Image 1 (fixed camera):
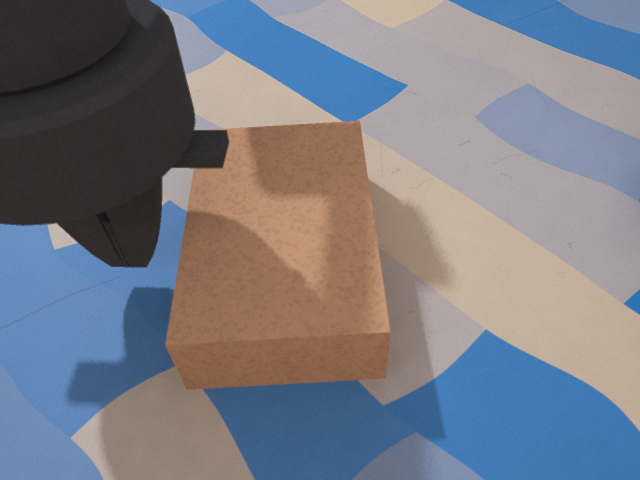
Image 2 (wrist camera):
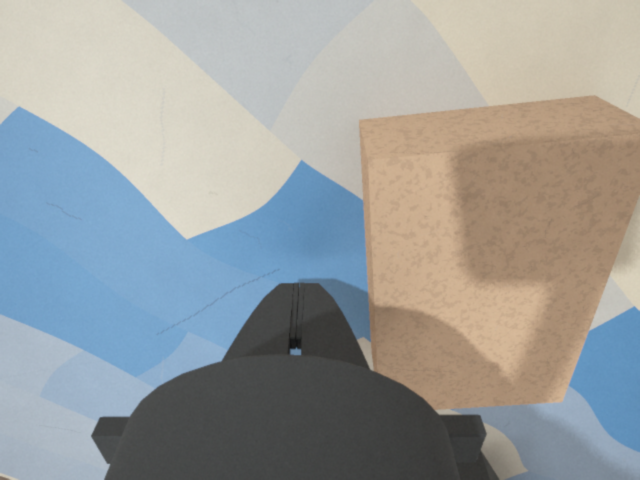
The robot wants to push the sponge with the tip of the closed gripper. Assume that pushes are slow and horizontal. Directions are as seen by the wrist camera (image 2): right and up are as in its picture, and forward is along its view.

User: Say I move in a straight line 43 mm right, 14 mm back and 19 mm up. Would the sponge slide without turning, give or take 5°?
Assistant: No.

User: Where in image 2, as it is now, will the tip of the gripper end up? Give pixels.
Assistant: (423, 235)

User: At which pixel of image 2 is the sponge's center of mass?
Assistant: (471, 276)

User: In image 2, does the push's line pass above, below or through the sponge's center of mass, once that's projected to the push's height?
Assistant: Above it

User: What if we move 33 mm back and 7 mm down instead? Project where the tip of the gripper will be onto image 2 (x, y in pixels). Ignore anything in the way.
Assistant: (294, 322)

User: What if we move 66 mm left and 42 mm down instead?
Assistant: (122, 398)
